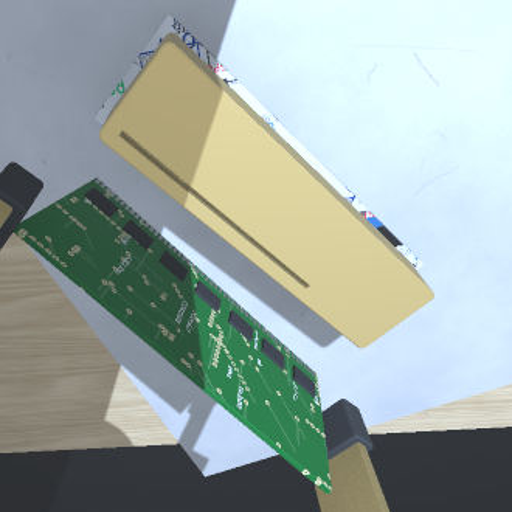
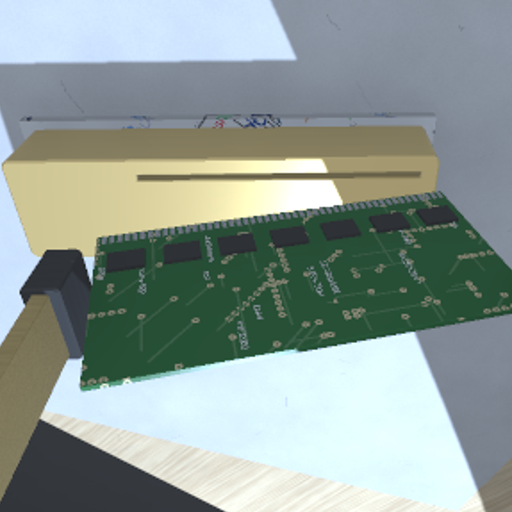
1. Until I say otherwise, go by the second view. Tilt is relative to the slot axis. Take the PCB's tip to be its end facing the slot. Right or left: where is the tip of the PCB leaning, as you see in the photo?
left
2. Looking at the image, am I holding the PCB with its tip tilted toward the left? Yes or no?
Yes
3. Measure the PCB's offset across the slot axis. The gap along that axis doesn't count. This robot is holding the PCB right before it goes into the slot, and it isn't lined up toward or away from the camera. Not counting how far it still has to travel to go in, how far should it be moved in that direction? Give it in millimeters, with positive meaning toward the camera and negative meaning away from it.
-8 mm
